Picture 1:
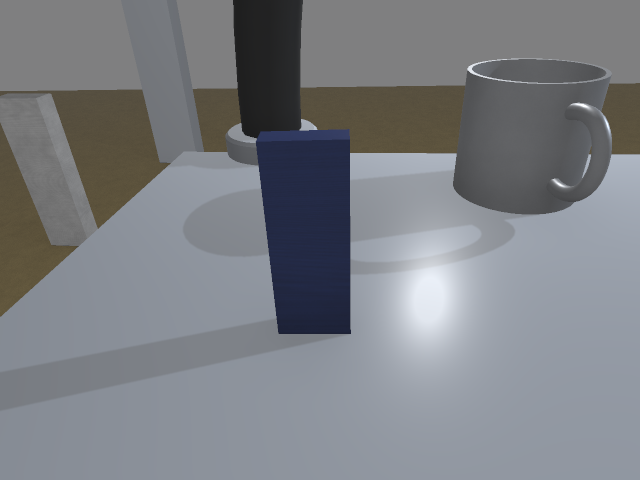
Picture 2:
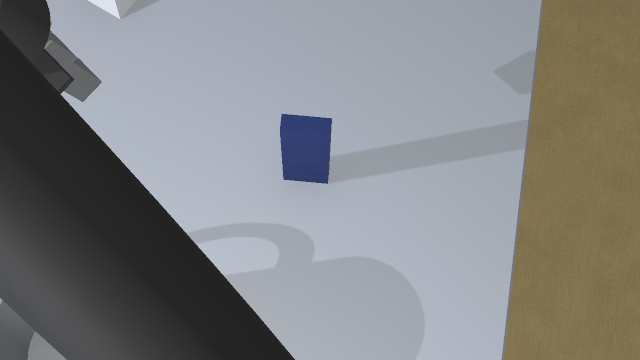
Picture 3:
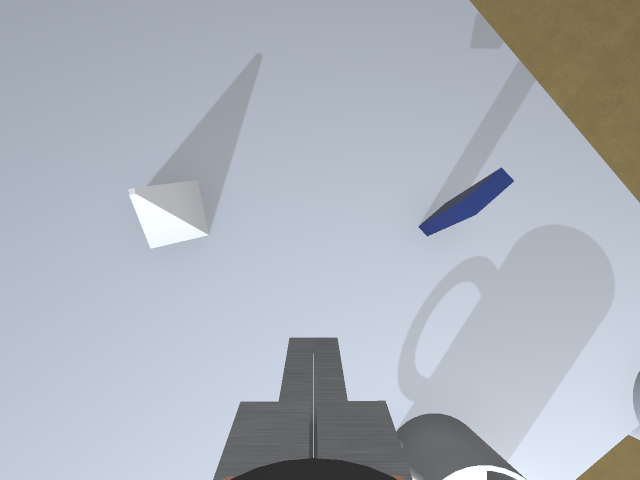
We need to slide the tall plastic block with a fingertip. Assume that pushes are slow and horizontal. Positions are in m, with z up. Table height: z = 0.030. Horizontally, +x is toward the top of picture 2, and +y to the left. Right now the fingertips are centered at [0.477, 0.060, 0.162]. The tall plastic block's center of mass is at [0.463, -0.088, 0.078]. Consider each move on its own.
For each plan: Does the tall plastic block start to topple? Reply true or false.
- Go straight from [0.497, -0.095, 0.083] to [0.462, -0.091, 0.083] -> true
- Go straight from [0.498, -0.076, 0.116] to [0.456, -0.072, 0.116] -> true
